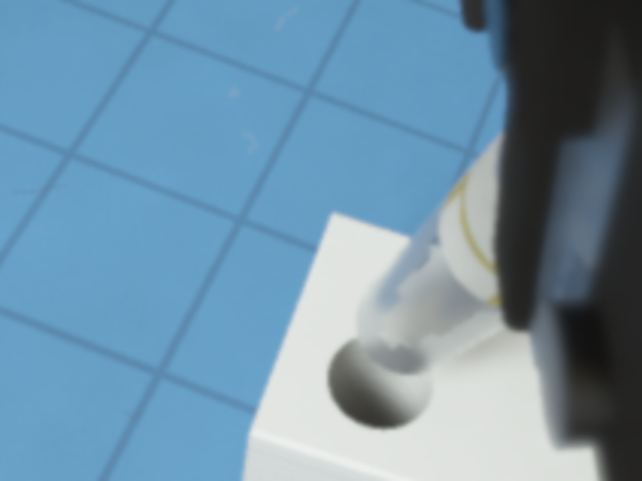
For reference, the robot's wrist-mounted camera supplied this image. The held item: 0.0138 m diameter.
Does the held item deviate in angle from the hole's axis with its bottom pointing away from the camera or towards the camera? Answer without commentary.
away

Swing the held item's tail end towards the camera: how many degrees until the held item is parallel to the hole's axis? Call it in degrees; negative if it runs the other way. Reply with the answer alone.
-17

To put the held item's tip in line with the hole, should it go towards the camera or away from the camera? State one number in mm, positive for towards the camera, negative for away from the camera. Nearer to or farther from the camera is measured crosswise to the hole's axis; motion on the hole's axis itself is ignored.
4.2

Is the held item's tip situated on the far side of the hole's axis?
yes

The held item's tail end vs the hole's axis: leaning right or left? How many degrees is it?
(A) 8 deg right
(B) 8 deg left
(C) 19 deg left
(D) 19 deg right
A

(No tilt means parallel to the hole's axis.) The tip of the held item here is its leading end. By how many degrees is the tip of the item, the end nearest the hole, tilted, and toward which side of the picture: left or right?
8° to the left
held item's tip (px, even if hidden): (406, 323)
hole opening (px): (380, 380)
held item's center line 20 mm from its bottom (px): (443, 292)
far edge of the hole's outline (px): (395, 336)
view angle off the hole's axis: 28 deg
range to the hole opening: 15.8 cm
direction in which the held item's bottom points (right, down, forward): [-0.20, 0.22, 0.95]
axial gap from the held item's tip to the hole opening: 9.3 mm
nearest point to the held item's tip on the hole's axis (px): (391, 348)
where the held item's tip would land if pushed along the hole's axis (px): (395, 356)
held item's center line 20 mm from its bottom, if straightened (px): (435, 240)
